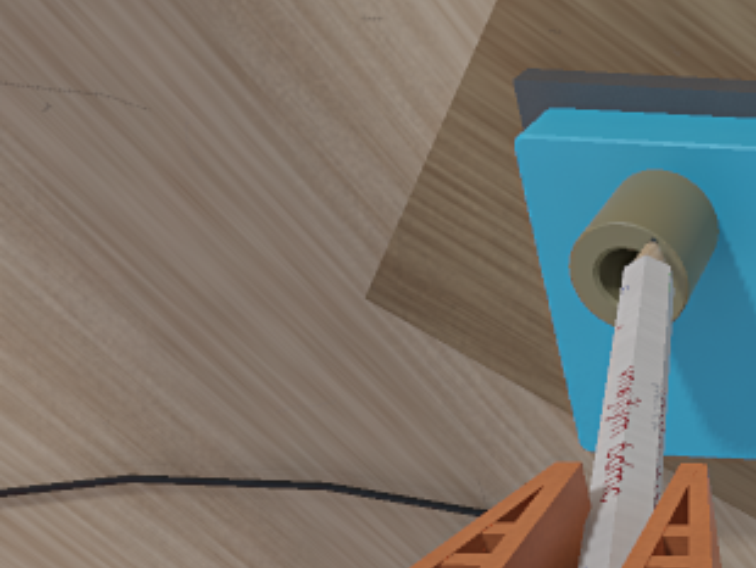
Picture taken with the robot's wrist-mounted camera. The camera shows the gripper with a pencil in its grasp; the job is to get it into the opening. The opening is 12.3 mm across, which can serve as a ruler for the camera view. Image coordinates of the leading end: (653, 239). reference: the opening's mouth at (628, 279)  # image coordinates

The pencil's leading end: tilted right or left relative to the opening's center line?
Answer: left

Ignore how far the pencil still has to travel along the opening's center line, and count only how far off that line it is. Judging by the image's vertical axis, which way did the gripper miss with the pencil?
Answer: Up

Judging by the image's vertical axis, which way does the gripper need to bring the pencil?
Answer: Down

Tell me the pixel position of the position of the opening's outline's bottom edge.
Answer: (634, 307)

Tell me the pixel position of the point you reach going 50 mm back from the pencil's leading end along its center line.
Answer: (640, 361)

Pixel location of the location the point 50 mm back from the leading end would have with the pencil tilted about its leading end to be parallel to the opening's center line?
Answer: (573, 364)

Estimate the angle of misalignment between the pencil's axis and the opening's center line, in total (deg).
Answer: 12 degrees
